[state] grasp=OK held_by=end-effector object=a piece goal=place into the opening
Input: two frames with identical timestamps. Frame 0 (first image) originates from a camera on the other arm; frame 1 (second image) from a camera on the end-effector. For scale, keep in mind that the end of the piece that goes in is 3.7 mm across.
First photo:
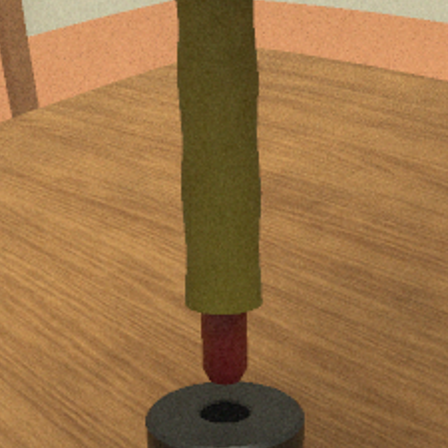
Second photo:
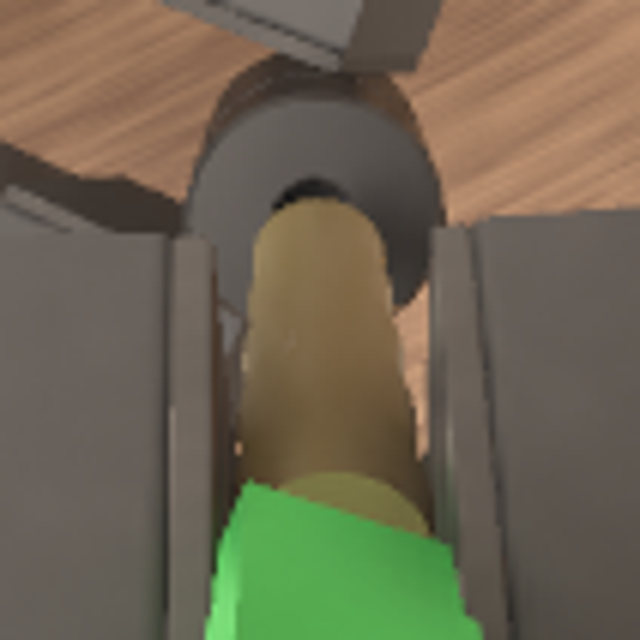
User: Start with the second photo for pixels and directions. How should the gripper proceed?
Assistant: It's lined up and straight, so push it straight in.
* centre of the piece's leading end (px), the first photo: [225, 378]
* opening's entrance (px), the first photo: [225, 411]
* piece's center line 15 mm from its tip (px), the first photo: [221, 198]
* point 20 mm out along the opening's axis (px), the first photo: [218, 173]
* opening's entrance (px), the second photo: [315, 220]
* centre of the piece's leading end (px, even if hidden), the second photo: [317, 233]
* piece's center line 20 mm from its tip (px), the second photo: [322, 333]
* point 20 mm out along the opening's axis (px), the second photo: [317, 311]
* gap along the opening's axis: 3 mm
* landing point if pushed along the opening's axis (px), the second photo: [316, 222]
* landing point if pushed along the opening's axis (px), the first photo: [225, 410]
